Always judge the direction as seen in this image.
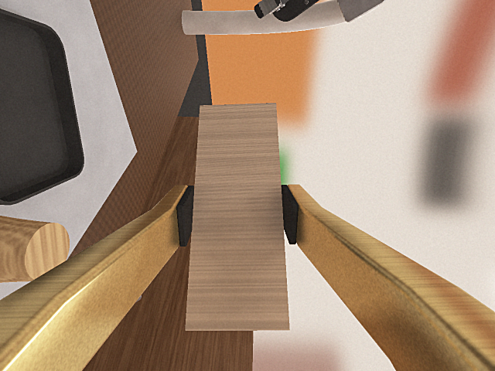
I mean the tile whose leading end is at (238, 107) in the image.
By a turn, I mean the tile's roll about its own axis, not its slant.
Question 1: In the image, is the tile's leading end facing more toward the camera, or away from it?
away
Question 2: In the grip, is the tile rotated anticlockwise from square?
yes
